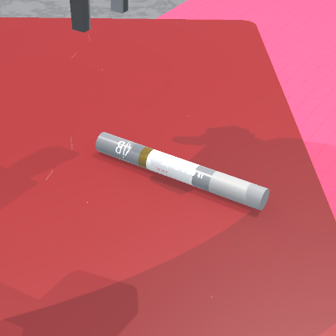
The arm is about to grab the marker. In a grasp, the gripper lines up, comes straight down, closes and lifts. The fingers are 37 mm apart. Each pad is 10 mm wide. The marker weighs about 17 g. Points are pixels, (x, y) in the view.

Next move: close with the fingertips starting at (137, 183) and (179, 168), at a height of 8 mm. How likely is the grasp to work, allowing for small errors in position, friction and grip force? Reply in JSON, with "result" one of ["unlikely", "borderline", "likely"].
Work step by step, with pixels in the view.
Way in: a finger hits the marker at (183, 161).
Answer: {"result": "unlikely"}
